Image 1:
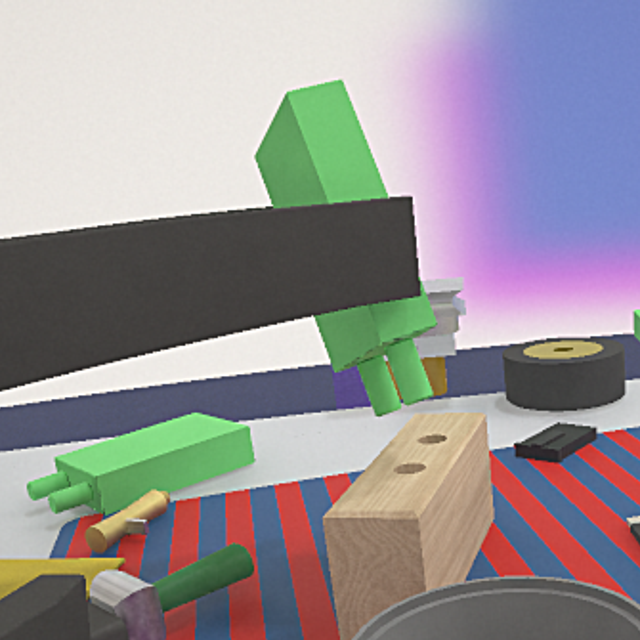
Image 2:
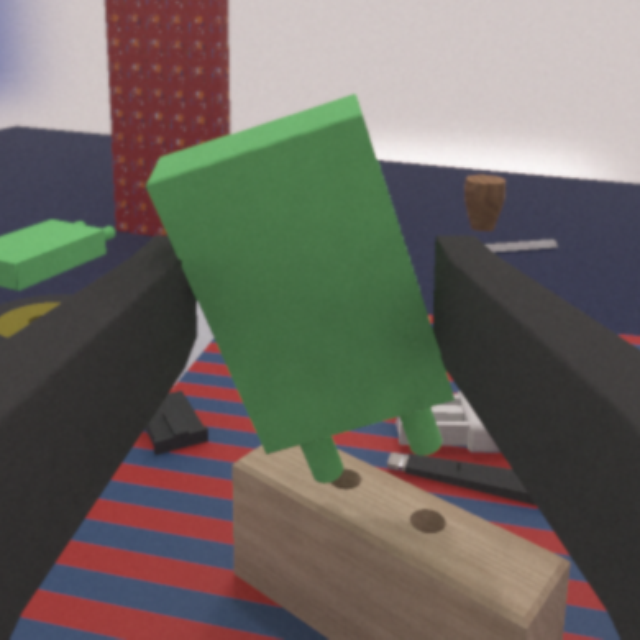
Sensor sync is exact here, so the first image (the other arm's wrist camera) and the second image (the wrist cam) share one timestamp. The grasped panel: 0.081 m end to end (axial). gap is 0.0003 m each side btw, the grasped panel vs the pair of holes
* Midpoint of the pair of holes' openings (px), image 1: (421, 453)
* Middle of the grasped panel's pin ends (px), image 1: (403, 407)
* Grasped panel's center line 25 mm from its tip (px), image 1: (369, 315)
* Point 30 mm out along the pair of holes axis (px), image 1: (409, 338)
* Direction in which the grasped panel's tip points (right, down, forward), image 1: [0.35, 0.93, 0.07]
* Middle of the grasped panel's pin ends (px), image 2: (377, 459)
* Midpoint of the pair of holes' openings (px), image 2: (384, 499)
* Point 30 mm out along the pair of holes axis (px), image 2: (389, 382)
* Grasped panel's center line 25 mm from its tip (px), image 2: (344, 371)
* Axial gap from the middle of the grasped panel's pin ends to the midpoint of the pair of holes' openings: 0.0123 m
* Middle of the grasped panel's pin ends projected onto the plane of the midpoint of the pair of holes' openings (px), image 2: (376, 506)
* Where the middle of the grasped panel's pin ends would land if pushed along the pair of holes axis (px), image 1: (408, 453)
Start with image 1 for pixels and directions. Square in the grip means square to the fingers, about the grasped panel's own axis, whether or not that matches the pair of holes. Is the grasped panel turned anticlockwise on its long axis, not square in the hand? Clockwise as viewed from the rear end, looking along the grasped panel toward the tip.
Yes
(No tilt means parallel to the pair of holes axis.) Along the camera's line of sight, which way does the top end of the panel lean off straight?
Away from the camera
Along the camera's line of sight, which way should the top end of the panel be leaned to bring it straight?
Toward the camera
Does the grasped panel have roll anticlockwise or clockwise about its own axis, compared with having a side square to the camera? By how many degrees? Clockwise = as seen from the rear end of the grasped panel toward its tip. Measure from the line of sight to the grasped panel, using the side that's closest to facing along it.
21° anticlockwise
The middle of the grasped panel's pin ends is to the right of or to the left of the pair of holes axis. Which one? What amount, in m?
0.0032 m left
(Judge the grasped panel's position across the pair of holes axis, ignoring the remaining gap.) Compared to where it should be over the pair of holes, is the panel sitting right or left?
left
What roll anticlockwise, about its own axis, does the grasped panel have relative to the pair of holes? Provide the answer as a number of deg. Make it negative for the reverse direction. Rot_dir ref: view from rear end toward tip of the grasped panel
40
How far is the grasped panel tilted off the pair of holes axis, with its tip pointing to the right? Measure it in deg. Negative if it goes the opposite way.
14
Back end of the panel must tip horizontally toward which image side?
Right
